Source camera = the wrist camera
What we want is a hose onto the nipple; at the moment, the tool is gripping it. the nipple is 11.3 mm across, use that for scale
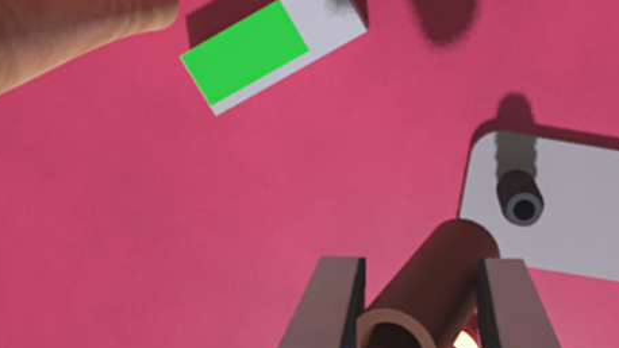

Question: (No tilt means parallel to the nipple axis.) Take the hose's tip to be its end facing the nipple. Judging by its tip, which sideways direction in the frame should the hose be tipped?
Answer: Left
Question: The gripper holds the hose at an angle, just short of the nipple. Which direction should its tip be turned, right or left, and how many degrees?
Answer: Left, 20 degrees
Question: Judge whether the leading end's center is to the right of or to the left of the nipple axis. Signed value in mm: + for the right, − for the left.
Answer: -16
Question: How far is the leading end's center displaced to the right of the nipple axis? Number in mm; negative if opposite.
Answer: -16
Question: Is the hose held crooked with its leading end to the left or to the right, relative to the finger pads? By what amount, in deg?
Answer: Right, 19°
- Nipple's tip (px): [524, 210]
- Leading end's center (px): [464, 253]
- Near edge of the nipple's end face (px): [520, 193]
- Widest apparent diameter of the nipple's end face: 35 px
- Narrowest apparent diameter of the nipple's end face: 33 px
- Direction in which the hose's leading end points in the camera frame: [0.32, -0.23, 0.92]
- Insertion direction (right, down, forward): [-0.01, -0.18, 0.98]
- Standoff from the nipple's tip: 26 mm
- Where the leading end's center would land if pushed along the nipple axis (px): [459, 216]
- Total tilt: 20°
